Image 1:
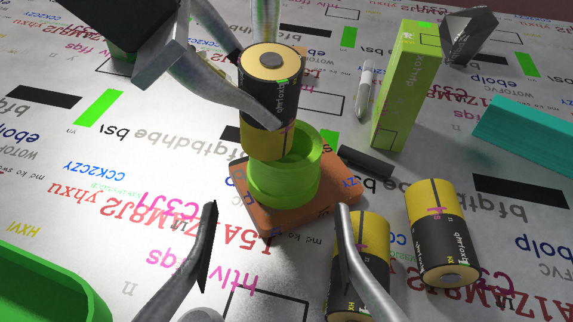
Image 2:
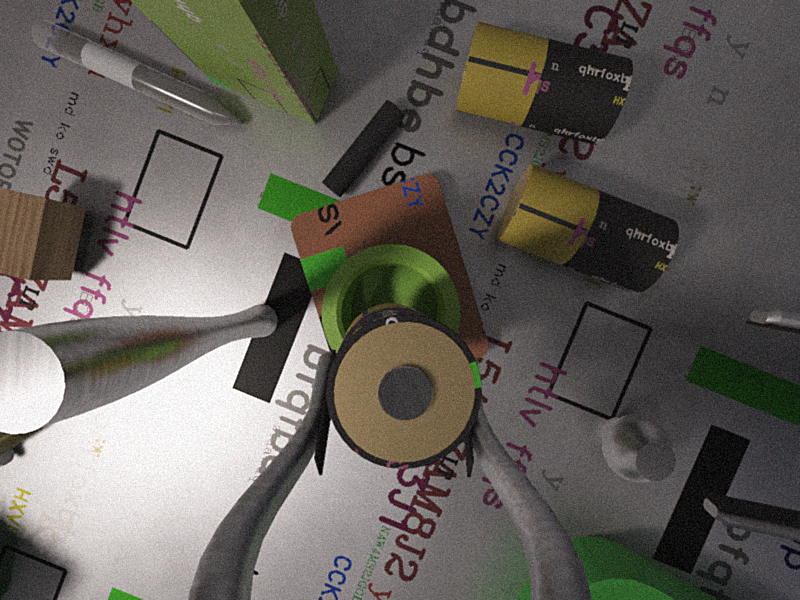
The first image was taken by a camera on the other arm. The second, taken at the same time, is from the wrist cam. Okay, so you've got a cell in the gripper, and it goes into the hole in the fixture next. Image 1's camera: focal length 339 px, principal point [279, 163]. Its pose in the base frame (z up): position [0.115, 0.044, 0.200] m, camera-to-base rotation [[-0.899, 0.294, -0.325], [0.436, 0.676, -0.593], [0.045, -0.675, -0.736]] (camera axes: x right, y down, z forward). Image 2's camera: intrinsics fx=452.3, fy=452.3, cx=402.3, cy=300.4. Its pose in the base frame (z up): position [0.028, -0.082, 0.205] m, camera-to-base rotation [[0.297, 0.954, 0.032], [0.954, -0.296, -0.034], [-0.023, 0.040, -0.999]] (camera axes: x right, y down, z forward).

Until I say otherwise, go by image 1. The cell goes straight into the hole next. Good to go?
Not yet. Swing the cell's tail end 5.5 degrees further from the camera, pivoting on its tip. Move the cell 12.6 mm to the right and 2.4 mm further from the camera. Then guide it straight in.
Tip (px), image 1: [266, 141]
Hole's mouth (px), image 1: [286, 141]
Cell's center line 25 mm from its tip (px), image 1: [268, 113]
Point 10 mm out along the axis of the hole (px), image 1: [286, 130]
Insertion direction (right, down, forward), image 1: [-0.05, 0.68, 0.74]
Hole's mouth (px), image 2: [390, 313]
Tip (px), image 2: [390, 351]
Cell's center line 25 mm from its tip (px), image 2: [395, 363]
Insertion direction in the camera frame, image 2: [0.02, -0.04, 1.00]
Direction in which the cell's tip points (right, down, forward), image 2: [-0.08, -0.03, 1.00]
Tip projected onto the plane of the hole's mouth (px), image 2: [391, 350]
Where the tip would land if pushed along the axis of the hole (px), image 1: [266, 143]
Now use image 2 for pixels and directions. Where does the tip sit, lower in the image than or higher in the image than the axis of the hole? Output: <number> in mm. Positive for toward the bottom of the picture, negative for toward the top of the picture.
+12.8
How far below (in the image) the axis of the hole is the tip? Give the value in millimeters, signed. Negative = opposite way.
+12.8
